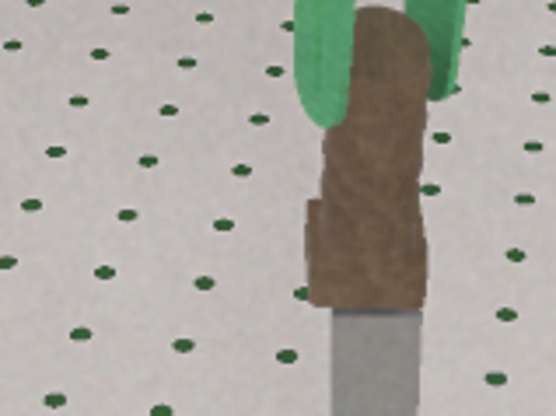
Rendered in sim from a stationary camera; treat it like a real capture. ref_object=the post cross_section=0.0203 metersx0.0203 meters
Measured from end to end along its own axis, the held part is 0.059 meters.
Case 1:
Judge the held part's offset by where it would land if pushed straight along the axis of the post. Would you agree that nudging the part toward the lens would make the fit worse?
Yes
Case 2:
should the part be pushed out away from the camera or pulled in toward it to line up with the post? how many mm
pushed out away from the camera, 3.8 mm
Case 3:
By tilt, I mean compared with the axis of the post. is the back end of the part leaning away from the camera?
yes
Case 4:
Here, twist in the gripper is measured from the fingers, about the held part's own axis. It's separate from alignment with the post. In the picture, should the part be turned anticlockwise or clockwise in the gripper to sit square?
anticlockwise
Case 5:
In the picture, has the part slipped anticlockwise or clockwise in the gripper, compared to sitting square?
clockwise
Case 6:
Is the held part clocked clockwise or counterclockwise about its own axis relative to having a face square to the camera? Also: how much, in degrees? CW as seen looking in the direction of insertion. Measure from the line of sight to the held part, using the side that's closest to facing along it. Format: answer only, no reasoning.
Counterclockwise, 6°
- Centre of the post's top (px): (376,288)
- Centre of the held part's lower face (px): (363,275)
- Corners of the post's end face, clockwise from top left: (331,262), (418,262), (422,315), (332,316)
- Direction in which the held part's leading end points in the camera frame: [-0.08, 0.77, 0.64]
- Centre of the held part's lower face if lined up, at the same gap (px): (376,265)
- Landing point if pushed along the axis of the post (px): (363,298)
